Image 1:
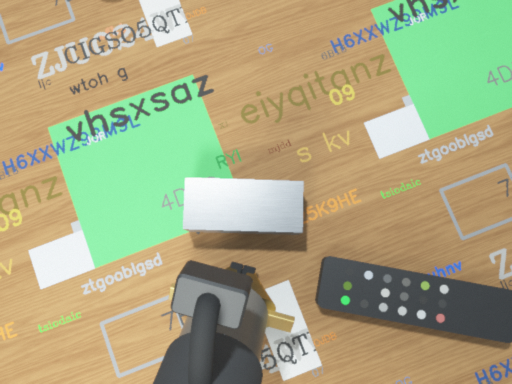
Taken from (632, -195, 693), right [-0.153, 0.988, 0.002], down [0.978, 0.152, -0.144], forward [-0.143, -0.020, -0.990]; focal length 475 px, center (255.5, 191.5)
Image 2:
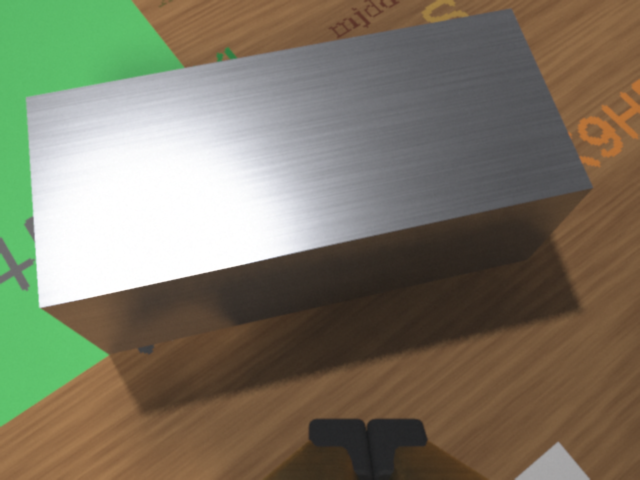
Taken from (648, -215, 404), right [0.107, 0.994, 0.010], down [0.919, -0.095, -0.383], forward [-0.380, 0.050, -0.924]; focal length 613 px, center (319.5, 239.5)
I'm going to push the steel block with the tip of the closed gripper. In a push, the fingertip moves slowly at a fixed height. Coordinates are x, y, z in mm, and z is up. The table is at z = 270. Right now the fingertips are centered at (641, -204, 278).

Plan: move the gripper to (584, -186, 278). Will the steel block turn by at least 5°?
Yes.
